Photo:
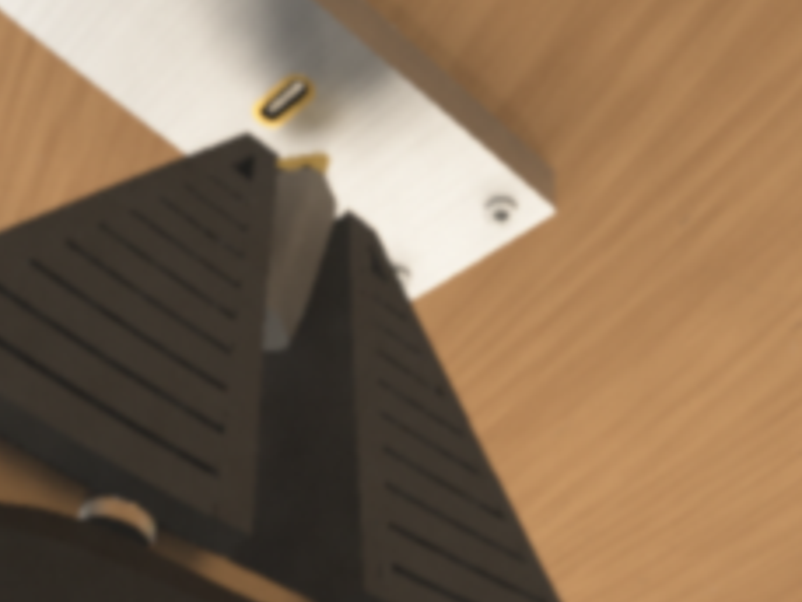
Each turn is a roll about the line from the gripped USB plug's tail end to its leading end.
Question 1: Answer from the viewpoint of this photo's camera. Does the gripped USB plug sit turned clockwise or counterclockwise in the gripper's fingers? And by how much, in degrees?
28° clockwise
